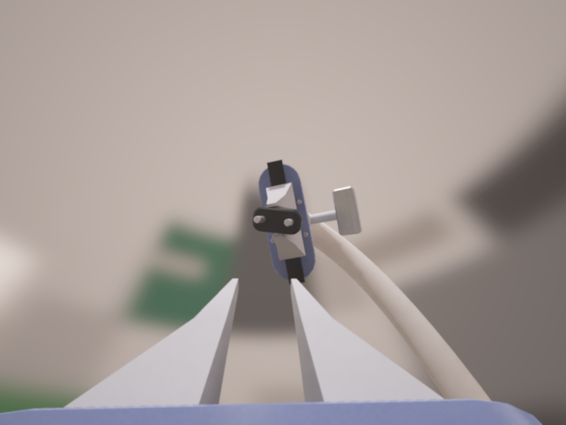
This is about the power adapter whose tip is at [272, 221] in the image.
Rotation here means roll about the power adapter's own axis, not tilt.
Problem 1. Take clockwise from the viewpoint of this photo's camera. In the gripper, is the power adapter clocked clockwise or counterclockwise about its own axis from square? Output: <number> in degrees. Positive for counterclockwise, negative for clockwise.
-16.6

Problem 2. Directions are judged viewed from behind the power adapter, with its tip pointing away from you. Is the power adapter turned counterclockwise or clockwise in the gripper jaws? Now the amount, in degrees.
counterclockwise, 16.6 degrees
